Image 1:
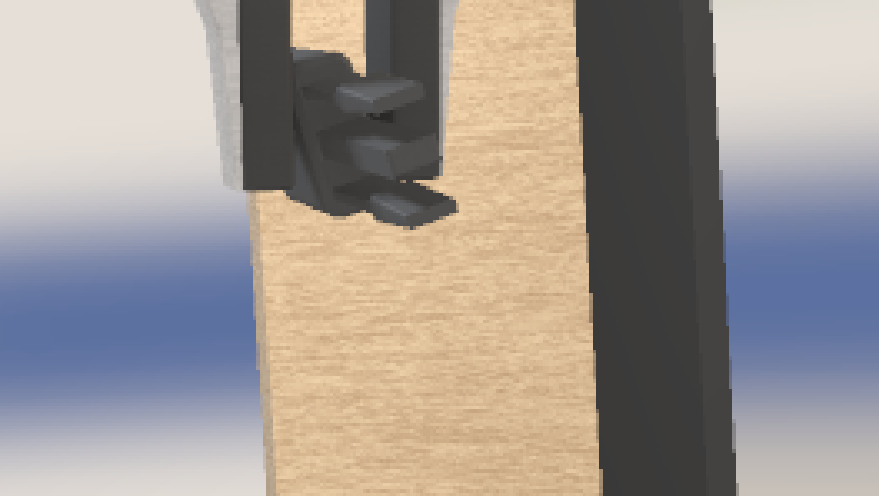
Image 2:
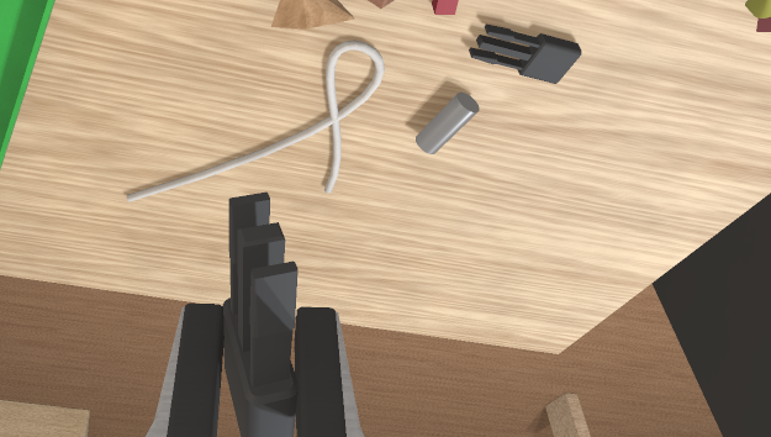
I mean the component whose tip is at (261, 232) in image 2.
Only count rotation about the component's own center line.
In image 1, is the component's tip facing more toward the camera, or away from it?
toward
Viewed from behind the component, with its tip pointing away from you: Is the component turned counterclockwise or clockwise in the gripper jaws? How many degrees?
clockwise, 16°
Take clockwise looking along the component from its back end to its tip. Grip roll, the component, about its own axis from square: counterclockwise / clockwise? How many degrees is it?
clockwise, 16°
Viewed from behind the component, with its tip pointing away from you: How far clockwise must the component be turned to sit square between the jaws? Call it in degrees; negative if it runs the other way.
-16
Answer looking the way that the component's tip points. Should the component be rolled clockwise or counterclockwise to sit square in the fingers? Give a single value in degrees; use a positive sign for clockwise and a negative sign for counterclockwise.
-16
